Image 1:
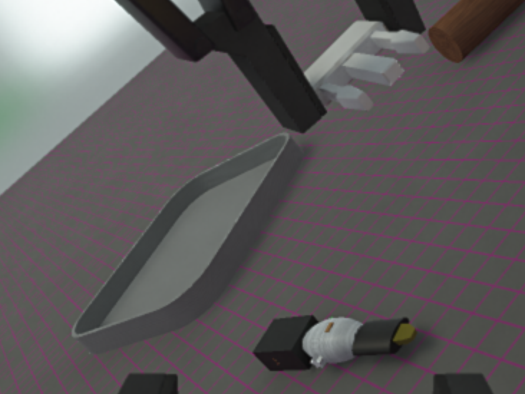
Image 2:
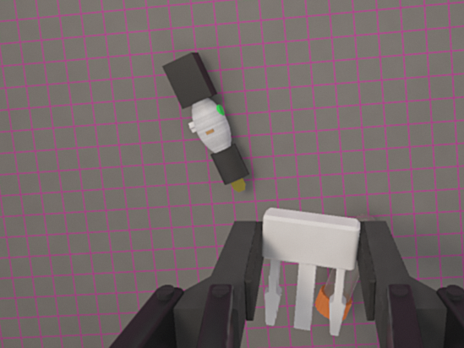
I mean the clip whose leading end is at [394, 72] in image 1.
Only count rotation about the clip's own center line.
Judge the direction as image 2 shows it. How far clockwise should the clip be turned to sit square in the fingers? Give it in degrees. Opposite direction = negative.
-7
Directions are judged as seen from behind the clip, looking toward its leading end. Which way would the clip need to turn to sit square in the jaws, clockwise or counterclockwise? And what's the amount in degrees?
Counterclockwise, 7°
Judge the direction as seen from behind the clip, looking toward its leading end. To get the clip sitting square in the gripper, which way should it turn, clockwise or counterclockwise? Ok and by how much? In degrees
Counterclockwise, 7°
